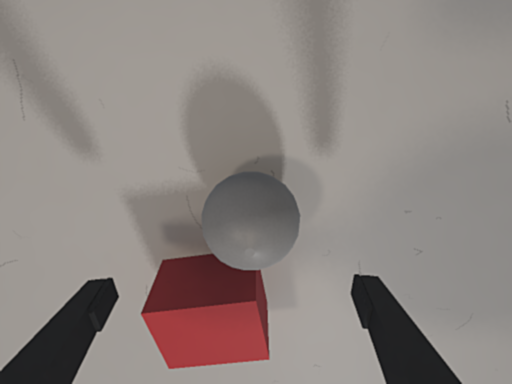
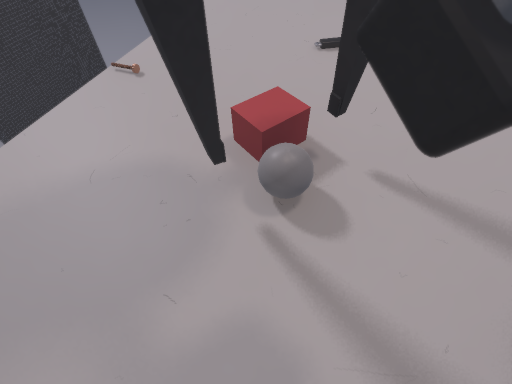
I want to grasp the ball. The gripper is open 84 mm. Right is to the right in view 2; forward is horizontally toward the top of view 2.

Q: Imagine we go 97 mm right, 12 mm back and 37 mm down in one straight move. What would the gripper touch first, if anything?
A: The ball
